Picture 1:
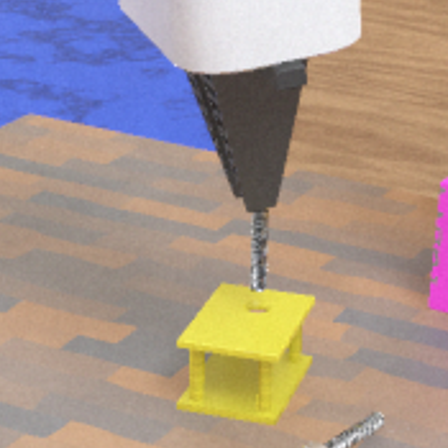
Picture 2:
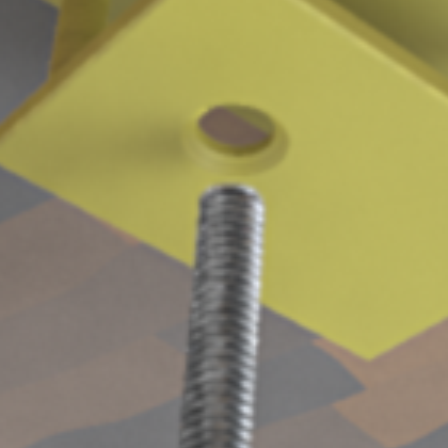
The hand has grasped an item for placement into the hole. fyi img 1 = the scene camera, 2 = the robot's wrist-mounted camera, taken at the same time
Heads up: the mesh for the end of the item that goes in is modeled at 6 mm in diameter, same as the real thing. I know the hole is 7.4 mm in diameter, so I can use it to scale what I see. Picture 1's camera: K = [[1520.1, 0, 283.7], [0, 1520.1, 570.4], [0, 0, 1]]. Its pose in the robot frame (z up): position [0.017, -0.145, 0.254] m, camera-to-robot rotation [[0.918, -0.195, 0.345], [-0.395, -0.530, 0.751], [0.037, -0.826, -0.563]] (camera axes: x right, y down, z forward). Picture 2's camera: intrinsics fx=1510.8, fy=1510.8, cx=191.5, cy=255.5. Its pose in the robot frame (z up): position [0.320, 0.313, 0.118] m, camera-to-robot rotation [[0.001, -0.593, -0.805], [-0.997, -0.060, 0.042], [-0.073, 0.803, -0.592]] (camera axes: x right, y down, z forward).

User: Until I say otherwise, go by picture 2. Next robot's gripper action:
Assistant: It's lined up and straight, so slide it straight in.
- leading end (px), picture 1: [258, 289]
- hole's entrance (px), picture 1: [257, 307]
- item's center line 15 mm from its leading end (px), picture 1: [259, 249]
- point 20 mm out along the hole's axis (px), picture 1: [259, 254]
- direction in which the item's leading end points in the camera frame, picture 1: [-0.03, 0.82, 0.57]
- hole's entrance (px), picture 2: [234, 141]
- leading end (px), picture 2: [231, 201]
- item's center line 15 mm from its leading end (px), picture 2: [222, 341]
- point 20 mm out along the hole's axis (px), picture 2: [221, 320]
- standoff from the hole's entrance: 7 mm
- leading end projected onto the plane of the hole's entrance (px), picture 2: [236, 142]
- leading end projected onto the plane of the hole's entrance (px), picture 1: [257, 307]
